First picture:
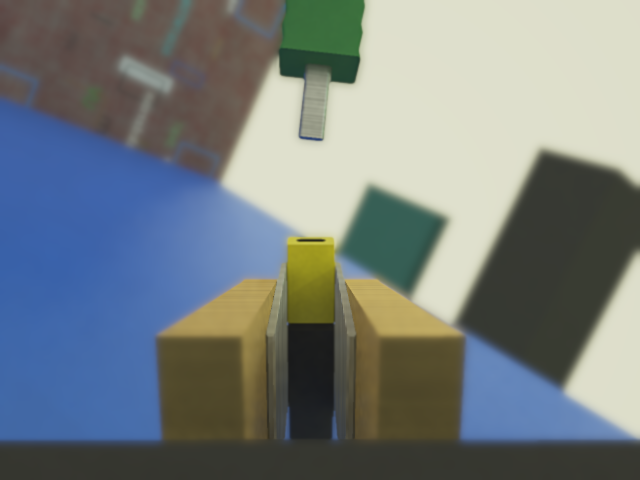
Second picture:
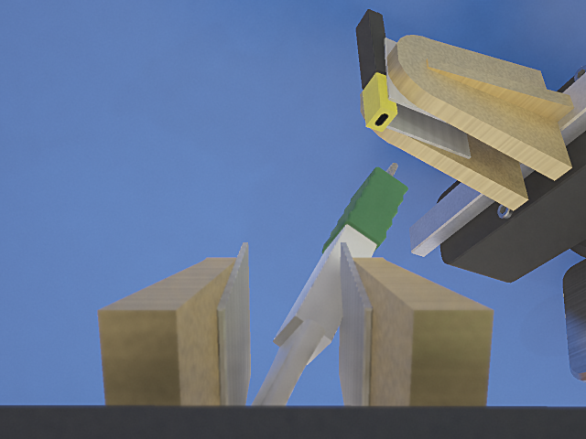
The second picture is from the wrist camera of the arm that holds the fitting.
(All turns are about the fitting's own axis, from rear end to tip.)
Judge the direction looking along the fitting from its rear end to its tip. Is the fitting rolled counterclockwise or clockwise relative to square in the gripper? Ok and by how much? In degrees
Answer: Clockwise, 27°
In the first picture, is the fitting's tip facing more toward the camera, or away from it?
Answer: Toward
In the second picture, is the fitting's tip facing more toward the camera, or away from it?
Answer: Away
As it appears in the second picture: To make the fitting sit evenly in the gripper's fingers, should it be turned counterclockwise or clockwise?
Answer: Counterclockwise
